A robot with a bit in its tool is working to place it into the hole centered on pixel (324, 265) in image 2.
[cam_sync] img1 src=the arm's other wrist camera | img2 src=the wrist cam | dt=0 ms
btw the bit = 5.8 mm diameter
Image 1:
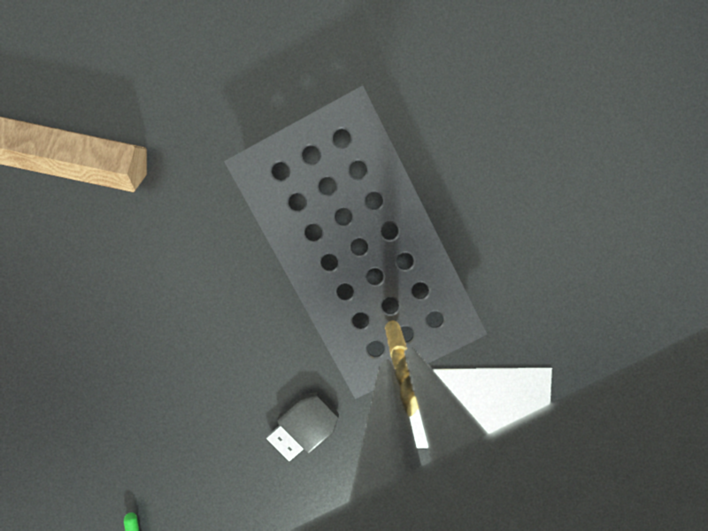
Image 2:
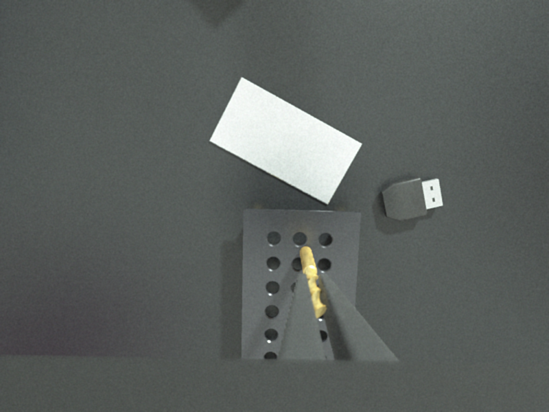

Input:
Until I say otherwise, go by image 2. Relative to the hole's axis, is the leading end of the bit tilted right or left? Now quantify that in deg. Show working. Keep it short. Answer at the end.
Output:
Leading end at (305, 251)
50 mm back along its center line: (314, 290)
If it were straight, that would be at (315, 290)
The difference has a component of 1.0 px left
At about 2.73 px/mm, that's 1.0 / 2.73 = 0.4 mm
Its rear end leans asin(0.4 / 50) = 0° that way
Answer: 0°

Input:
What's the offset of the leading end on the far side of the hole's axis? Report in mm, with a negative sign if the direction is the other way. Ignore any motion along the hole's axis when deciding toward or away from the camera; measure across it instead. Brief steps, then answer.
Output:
Image 2: leading end at (305, 251), hole at (324, 265)
Image 1: leading end at (392, 327), hole at (360, 321)
Let g be the gap along the axis, d the offset away from image 2's camera, and s the offset to the right in image 2
s ≈ -6.9 mm
In image 2 it looks -9.2 mm out along the axis: 0.34 g + 0.94 d + 0.05 s = -9.2
In image 1 it looks 2.7 mm out along the axis: 0.27 g - 0.67 d + 0.69 s = 2.7
Solving: g = 2.2 mm, d = -10.2 mm
Answer: -10.2

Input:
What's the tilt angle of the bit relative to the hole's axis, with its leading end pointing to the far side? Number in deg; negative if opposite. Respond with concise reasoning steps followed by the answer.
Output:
If it were straight, the bit would be seen about 17° from end-on
It's seen about 17° from end-on
Its rear end leans 17 - 17 = 0°
Answer: 0

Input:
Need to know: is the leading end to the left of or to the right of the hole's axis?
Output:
Left

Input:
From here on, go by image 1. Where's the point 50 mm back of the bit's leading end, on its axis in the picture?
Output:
(405, 377)

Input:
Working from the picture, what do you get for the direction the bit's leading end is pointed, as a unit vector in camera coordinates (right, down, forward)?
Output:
[0.00, -0.16, 0.99]

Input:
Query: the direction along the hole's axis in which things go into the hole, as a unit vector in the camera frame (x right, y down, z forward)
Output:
[0.01, -0.16, 0.99]

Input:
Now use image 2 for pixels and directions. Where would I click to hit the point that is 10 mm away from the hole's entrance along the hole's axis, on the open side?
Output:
(327, 272)

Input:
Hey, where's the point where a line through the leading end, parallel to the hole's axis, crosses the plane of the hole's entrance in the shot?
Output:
(305, 250)

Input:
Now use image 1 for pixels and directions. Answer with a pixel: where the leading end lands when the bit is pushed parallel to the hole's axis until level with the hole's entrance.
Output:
(392, 326)

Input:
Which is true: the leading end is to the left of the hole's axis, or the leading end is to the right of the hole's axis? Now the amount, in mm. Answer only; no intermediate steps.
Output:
Right, 11.9 mm
